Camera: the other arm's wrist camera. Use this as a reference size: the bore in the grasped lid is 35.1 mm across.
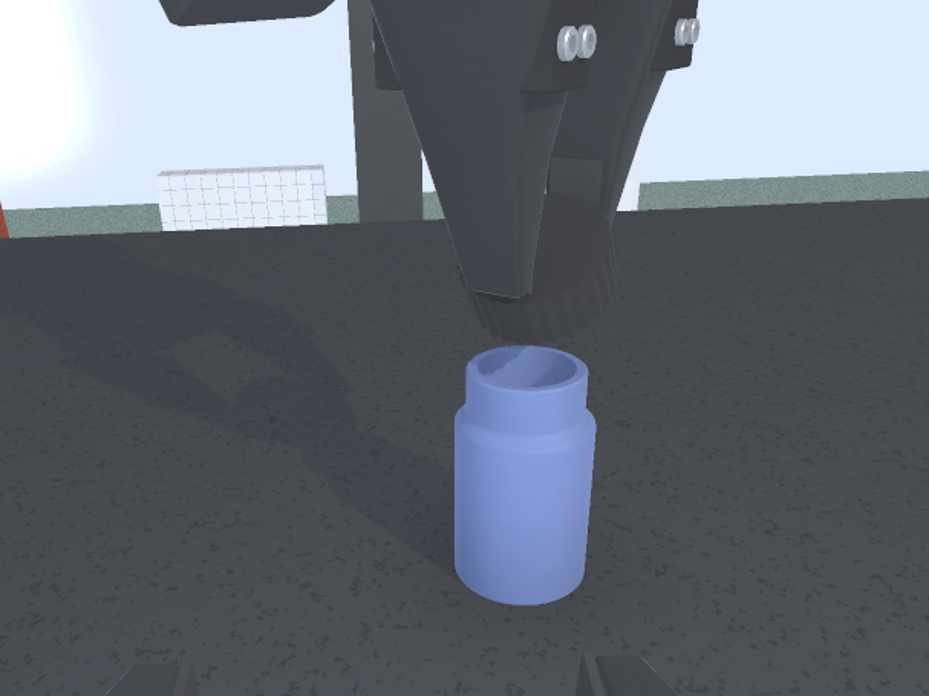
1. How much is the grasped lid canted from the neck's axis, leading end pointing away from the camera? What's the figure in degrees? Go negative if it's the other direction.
29
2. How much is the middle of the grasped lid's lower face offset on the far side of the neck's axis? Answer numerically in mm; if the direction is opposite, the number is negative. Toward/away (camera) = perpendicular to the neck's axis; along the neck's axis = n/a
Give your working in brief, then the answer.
Leading end at (542, 286), neck at (526, 366)
Gap along the axis ≈ 20.9 mm
Pushed straight on, it lands at (539, 358)
Its miss has a component of 8.2 px farther from the camera
Scale that way ≈ 1.38 px/mm
Offset = 8.2 / 1.38 = 5.9 mm
Answer: 5.9
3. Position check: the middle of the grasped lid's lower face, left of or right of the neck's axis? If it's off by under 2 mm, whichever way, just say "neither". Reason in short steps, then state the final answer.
Leading end at (542, 286), neck at (526, 366)
Gap along the axis ≈ 20.9 mm
Pushed straight on, it lands at (539, 358)
Its miss has a component of 12.4 px right
Scale that way ≈ 3.66 px/mm
Offset = 12.4 / 3.66 = 3.4 mm
Answer: Right
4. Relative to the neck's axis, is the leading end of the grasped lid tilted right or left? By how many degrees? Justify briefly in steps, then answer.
Leading end at (542, 286)
10 mm back along its center line: (535, 260)
If it were straight, that would be at (544, 250)
The difference has a component of 8.8 px left
At about 3.88 px/mm, that's 8.8 / 3.88 = 2.3 mm
Its rear end leans asin(2.3 / 10) = 13° that way, so its leading end points right
Answer: 13° right
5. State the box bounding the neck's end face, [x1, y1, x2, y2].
[468, 345, 585, 390]
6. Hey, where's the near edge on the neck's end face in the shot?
(525, 390)
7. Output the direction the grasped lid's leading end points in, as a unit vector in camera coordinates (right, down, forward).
[0.32, 0.57, 0.76]
